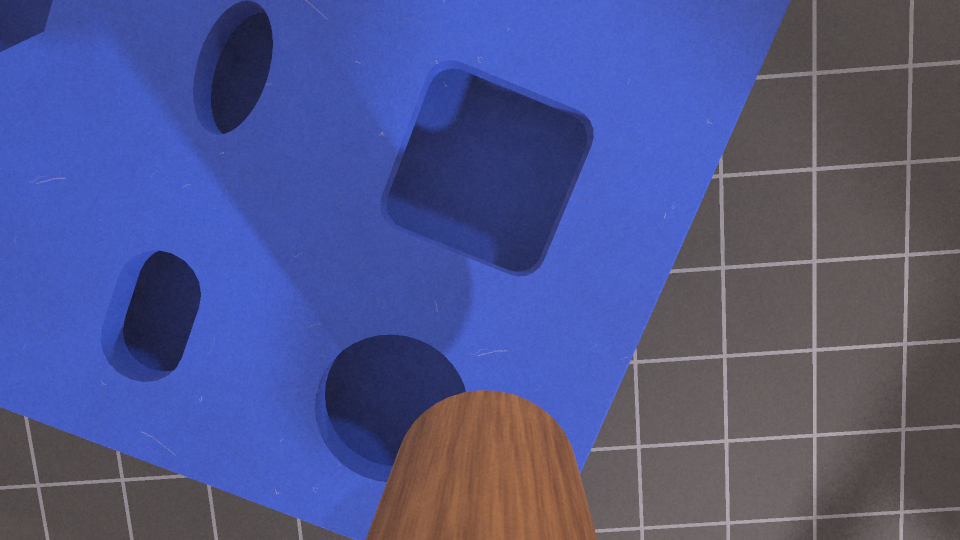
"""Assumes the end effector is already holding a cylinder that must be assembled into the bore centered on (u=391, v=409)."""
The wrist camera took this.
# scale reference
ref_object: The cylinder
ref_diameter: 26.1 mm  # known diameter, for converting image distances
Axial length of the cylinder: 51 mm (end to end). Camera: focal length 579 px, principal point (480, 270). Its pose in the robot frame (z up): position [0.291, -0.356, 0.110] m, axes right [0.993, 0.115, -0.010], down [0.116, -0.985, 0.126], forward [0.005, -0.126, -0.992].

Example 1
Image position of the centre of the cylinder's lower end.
(486, 477)

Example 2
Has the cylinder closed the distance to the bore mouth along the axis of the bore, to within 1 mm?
No

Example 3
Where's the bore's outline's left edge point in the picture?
(316, 394)

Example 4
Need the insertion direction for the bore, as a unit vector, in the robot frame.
[0.00, 0.00, -1.00]

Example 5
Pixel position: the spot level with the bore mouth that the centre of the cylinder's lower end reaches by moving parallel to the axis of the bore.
(485, 429)

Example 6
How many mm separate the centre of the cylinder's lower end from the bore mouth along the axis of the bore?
17.0 mm

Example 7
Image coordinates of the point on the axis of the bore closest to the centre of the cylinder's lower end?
(372, 453)

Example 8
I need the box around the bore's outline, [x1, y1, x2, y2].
[315, 334, 468, 482]

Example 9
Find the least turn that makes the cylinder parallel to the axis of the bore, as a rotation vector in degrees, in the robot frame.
[-2, 1, 0]

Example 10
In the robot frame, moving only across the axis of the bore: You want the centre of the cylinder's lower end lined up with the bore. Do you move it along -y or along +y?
+y

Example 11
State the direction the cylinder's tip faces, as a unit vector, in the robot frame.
[0.02, 0.04, -1.00]
